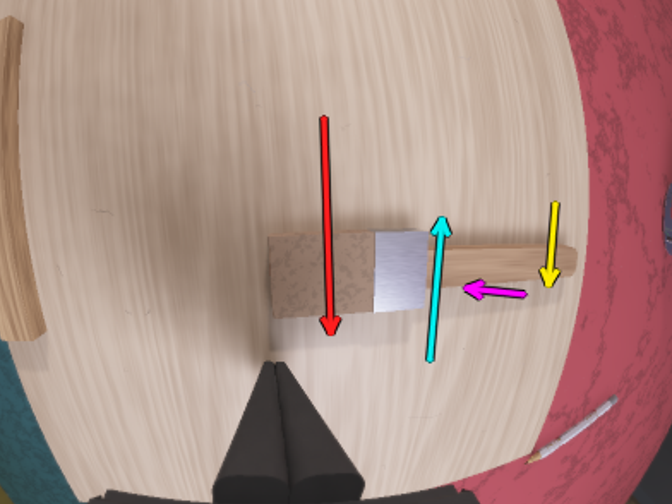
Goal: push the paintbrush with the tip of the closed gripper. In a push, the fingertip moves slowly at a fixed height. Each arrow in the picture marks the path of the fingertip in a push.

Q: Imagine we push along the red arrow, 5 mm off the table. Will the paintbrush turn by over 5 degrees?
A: Yes.
